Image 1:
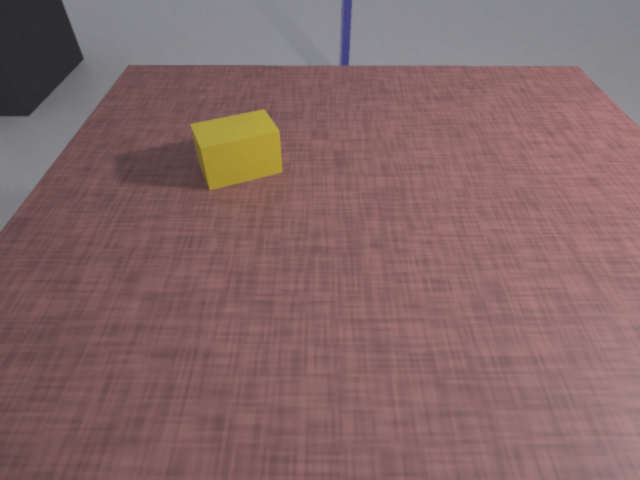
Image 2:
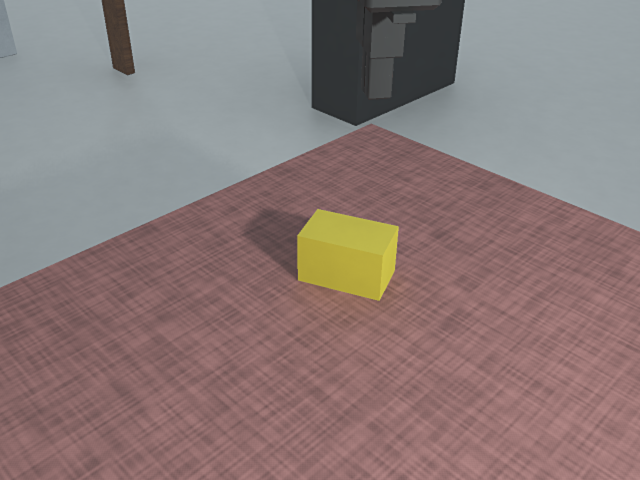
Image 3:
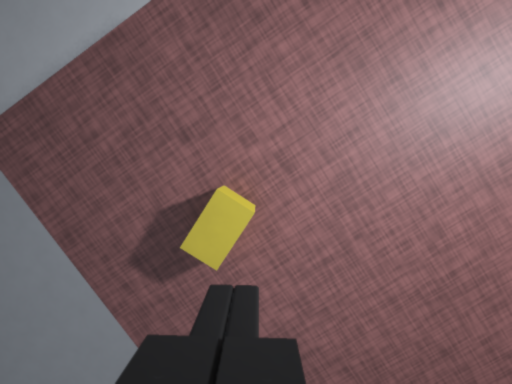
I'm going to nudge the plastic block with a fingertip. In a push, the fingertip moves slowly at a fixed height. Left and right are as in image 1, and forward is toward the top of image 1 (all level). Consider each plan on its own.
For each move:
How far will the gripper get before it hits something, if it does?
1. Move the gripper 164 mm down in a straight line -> About 145 mm
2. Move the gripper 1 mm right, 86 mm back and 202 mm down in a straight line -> About 212 mm
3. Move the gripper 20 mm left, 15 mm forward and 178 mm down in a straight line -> About 146 mm
